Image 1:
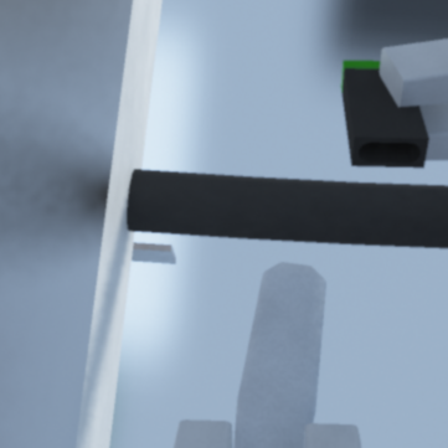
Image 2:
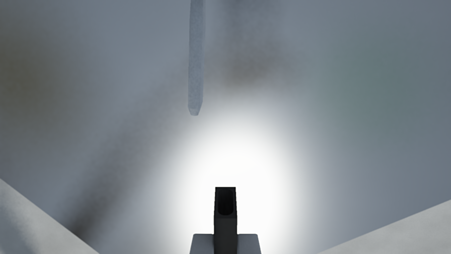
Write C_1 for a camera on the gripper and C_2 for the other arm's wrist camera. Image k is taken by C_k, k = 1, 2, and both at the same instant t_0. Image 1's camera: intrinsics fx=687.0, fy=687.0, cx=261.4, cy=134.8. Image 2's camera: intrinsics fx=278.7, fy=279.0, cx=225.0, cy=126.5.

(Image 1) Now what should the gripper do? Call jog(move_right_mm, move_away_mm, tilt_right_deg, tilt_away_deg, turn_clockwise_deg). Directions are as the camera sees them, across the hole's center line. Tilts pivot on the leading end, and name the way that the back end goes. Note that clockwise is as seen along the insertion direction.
jog(26.0, -9.3, 6, 5, -2)
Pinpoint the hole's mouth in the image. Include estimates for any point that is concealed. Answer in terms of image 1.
[389, 152]
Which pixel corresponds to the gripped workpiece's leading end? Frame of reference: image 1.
[295, 268]
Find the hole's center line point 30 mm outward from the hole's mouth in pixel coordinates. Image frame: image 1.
[406, 232]
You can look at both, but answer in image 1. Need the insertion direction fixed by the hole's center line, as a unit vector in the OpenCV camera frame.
[0.03, -0.57, 0.82]
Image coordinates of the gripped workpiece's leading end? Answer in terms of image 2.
[195, 112]
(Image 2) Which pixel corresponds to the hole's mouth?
[225, 201]
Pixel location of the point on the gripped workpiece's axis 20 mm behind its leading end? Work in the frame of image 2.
[196, 66]
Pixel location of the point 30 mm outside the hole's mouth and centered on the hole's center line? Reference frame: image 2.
[225, 136]
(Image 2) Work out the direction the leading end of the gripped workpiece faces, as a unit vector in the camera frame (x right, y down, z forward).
[-0.06, 0.94, 0.34]
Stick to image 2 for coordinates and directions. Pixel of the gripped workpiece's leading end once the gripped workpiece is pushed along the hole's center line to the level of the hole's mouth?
[198, 167]
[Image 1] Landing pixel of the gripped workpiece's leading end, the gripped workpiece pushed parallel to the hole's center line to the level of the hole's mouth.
[294, 190]
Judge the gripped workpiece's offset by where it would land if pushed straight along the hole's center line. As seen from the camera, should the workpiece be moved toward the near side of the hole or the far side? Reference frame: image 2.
near
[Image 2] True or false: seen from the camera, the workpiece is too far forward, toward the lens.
False
